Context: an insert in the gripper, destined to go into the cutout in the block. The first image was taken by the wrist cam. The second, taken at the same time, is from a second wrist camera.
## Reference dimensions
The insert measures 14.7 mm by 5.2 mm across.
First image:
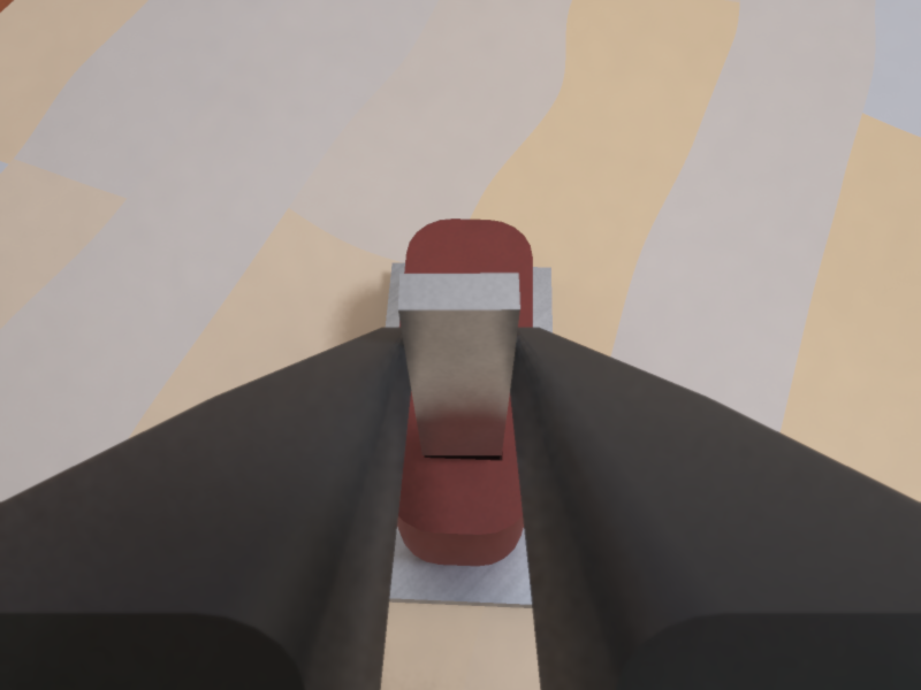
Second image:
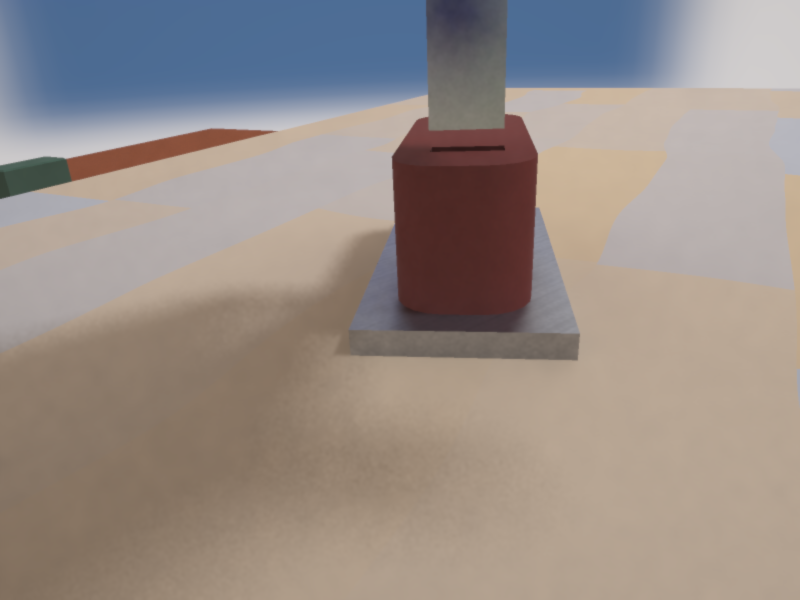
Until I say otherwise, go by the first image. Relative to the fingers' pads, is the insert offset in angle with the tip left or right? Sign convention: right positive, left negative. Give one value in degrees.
0
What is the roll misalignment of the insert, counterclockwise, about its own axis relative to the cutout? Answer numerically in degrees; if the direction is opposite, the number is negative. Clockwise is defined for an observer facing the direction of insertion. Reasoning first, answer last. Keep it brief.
Across its tip, its midline runs from (422, 442) to (501, 441)
Matched to the cutout, that would run from (422, 440) to (501, 443)
So it's rolled about 2° counterclockwise
=> 2
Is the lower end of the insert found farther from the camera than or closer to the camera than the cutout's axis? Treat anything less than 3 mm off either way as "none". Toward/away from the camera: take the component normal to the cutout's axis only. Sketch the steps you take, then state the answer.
The first image: tip at (462, 441), cutout at (463, 445)
The second image: tip at (466, 127), cutout at (467, 148)
Let g be the gap along the axis, d the offset away from the first image's camera, and s the offset to the right in the first image
s ≈ -0.3 mm
In the first image it looks 0.7 mm out along the axis: 0.34 g + 0.94 d = 0.7
In the second image it looks 4.1 mm out along the axis: 0.98 g + 0.17 d + 0.01 s = 4.1
Solving: g = 4.3 mm, d = -0.8 mm
=> none
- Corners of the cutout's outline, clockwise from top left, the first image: (426, 431), (502, 433), (502, 460), (424, 457)
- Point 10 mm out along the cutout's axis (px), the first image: (463, 426)
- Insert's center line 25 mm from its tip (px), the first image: (460, 385)
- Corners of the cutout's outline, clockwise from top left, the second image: (431, 147), (504, 145), (505, 150), (429, 151)
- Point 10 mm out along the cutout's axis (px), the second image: (467, 97)
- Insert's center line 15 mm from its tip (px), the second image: (466, 46)
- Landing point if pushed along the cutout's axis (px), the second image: (466, 149)
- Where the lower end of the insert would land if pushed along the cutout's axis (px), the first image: (462, 449)
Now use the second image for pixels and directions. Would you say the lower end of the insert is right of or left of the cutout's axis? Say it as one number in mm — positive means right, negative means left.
-0.3
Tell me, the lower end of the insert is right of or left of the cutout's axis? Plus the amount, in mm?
0.3 mm left
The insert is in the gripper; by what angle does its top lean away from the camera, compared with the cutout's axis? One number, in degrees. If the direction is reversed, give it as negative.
0
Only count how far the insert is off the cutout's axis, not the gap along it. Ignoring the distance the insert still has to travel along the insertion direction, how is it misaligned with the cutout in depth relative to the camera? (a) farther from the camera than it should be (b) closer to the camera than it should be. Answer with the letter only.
b
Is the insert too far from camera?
No
